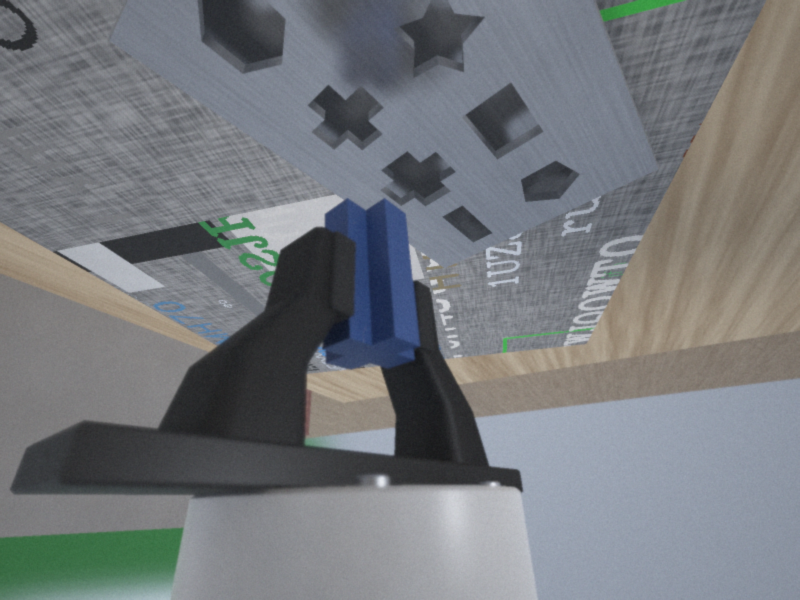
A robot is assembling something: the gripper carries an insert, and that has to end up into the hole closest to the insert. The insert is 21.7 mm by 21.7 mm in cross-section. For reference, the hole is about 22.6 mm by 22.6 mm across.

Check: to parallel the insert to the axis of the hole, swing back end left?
Yes

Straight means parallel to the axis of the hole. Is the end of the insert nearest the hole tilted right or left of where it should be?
left

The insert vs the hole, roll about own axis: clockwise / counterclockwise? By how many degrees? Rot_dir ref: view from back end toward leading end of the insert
Clockwise, 1°

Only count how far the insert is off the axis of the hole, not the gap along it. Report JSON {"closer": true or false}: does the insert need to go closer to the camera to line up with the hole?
{"closer": true}

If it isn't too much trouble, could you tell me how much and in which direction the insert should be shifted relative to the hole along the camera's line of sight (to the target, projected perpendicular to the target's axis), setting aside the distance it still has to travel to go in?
4.8 mm toward the camera

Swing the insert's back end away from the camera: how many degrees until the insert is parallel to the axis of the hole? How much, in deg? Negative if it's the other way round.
-1

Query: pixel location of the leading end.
[365, 224]

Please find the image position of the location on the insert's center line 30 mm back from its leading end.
[369, 324]

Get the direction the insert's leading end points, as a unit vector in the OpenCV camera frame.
[-0.07, -0.88, 0.47]

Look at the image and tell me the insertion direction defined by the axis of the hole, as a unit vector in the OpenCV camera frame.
[-0.03, -0.88, 0.48]

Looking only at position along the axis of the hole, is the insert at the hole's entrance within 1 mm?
No

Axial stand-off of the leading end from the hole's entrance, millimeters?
36.6 mm

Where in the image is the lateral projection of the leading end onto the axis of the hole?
[342, 212]

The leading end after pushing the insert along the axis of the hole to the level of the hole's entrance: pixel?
[365, 134]

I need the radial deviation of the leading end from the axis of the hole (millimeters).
7.8 mm
